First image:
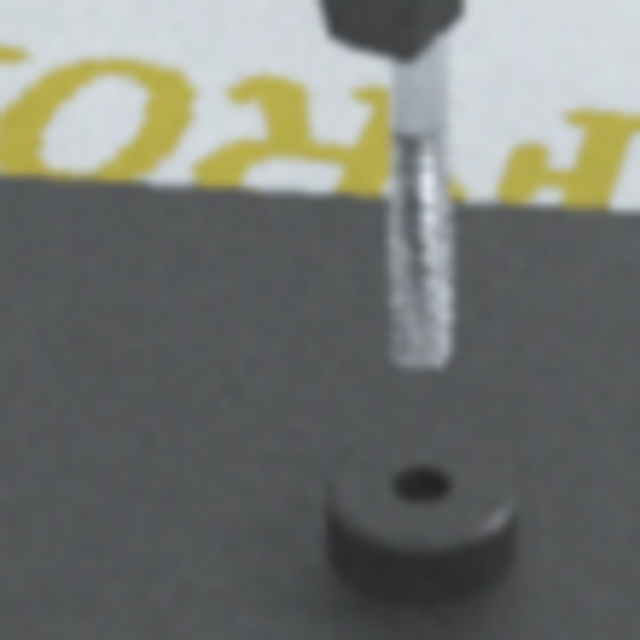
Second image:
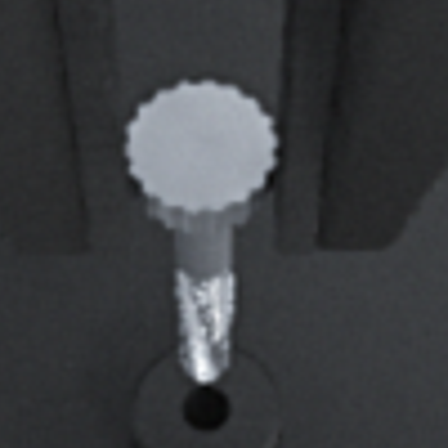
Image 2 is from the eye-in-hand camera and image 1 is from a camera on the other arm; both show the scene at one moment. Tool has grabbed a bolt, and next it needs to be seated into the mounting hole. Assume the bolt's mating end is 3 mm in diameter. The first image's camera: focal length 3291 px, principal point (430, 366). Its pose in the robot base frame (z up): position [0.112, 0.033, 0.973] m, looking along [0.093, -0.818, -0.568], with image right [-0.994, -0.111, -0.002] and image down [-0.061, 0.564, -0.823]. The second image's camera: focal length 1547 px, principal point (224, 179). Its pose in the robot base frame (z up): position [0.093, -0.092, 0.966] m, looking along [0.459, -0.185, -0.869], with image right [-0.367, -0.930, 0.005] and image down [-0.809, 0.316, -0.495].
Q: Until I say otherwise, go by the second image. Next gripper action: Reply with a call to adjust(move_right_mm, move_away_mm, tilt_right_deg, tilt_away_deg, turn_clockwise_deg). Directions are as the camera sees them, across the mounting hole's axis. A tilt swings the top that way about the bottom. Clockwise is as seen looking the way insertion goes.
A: adjust(0.0, 0.0, 0, 0, 0)
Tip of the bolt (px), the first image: (420, 354)
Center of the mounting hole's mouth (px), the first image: (422, 484)
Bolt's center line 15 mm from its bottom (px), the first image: (419, 100)
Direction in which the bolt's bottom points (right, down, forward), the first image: [0.00, 0.82, 0.57]
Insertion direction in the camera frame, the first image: [0.00, 0.82, 0.57]
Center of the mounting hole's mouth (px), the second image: (206, 408)
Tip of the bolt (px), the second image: (205, 359)
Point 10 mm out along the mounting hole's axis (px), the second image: (205, 348)
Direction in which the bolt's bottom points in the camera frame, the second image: [0.00, 0.49, 0.87]
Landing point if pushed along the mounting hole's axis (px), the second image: (206, 408)
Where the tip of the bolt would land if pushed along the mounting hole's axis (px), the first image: (421, 484)
